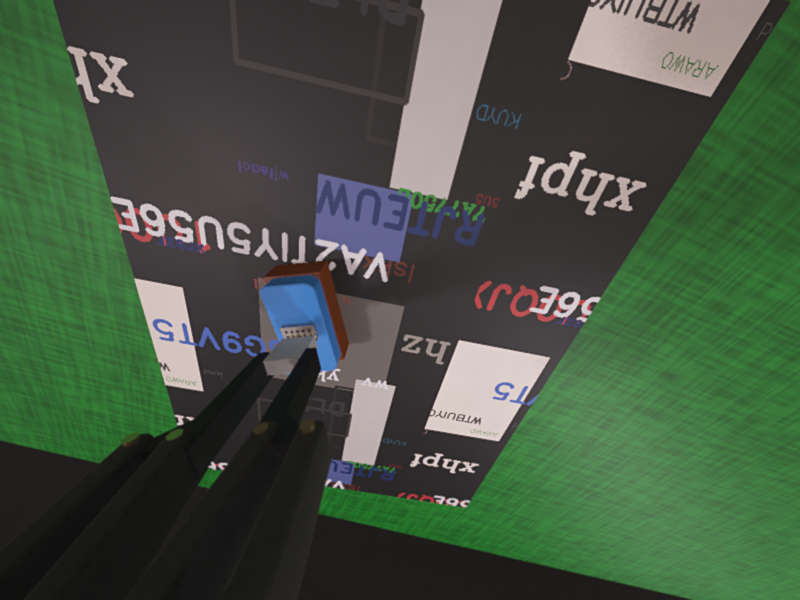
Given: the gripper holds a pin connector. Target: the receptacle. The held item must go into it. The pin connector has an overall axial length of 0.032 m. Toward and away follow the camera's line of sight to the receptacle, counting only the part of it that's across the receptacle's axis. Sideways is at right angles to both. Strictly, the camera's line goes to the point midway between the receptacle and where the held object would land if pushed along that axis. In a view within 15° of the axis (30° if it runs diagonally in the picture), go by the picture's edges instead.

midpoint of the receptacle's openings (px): (298, 334)
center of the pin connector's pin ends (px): (305, 336)
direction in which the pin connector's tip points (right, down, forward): [0.02, -0.35, 0.93]
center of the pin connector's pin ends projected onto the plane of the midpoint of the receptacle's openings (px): (306, 334)
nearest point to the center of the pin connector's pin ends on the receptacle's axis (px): (297, 336)
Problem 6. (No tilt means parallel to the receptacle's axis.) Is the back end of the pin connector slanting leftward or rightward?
It slants leftward.
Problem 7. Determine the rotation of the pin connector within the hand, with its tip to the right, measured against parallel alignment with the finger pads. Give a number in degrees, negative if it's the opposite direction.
0.0
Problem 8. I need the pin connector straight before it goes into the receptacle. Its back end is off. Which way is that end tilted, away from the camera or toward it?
Toward the camera.
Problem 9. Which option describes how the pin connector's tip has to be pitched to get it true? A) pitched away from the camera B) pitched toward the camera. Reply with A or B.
B
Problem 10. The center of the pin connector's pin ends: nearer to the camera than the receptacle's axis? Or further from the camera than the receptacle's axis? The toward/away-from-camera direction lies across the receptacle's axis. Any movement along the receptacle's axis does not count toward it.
nearer
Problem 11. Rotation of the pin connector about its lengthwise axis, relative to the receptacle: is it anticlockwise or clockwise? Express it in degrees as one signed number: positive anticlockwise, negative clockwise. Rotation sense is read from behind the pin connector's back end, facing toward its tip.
0.0
